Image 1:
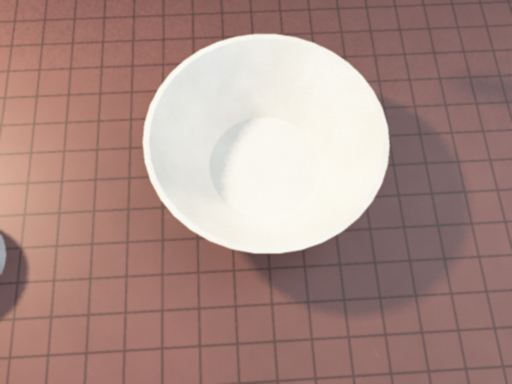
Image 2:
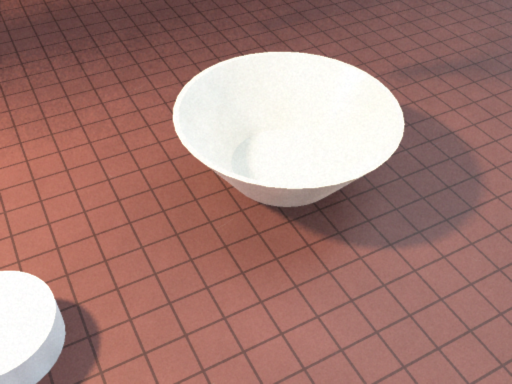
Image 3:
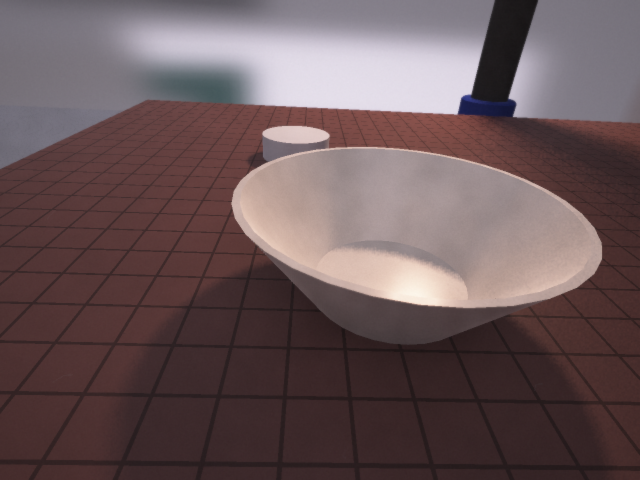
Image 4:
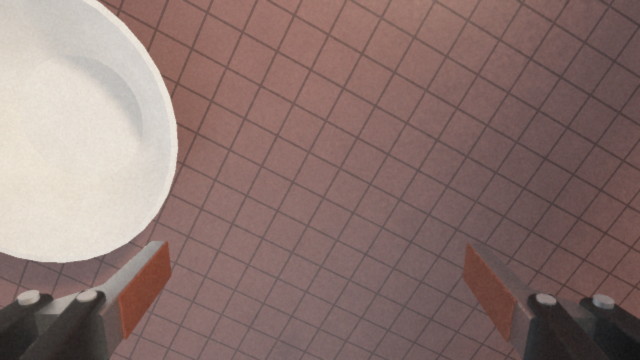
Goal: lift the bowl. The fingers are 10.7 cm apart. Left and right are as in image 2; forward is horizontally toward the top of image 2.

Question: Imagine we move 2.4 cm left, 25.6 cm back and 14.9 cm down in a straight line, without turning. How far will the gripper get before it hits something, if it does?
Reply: About 26.4 cm
